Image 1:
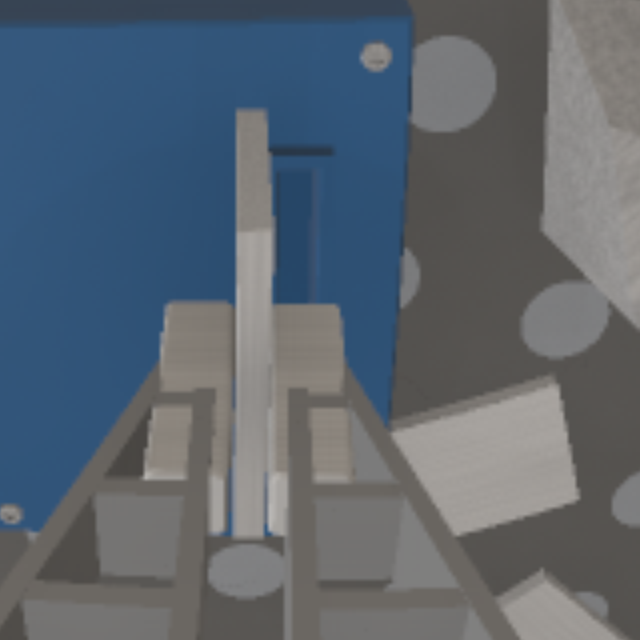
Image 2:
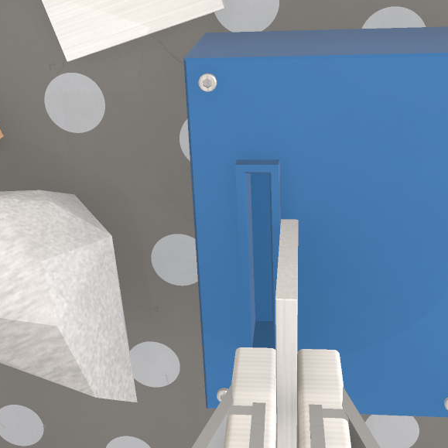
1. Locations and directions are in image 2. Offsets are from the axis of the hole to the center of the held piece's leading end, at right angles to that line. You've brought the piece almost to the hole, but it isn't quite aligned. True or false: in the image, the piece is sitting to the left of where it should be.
False
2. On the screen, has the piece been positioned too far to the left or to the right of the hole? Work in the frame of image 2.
It has been positioned too far to the right.
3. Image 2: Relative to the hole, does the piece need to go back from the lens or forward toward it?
Forward toward the lens, 10.1 mm.
